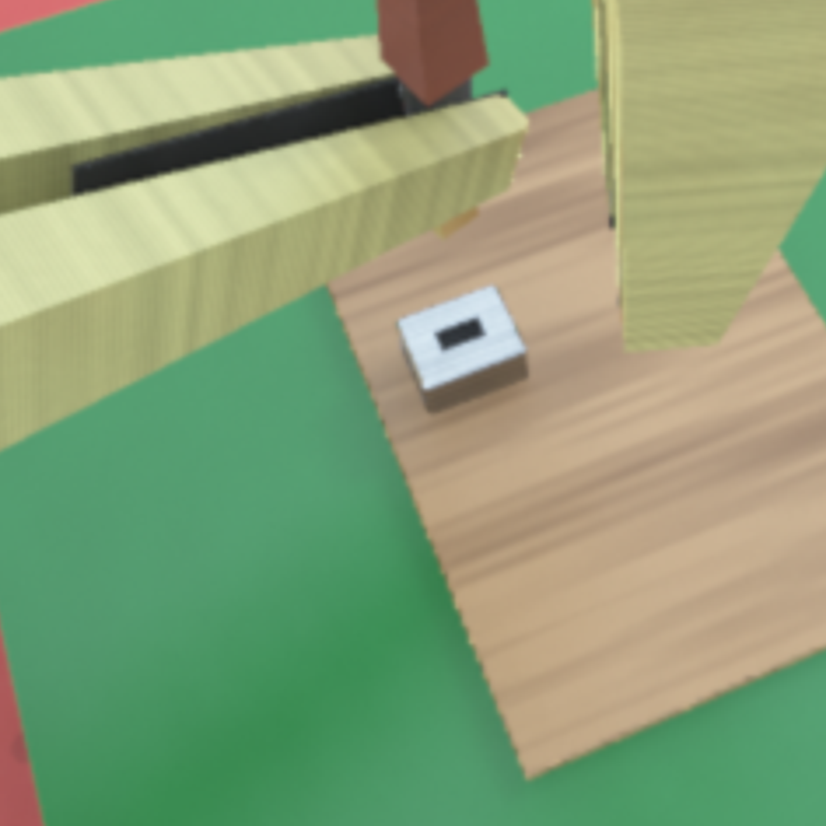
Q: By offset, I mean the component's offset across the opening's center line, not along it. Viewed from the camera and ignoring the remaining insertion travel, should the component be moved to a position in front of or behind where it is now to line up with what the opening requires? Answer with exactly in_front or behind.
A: in_front
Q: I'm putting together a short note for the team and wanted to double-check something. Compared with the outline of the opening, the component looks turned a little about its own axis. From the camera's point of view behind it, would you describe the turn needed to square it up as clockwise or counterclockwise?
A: Clockwise
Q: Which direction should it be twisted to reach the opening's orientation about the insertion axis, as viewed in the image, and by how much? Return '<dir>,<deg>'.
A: clockwise,17
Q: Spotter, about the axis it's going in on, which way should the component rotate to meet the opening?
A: Clockwise
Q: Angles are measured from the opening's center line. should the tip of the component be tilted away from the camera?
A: no
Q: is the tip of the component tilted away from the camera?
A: yes
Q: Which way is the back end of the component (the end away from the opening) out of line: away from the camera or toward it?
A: Toward it
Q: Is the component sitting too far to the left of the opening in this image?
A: No
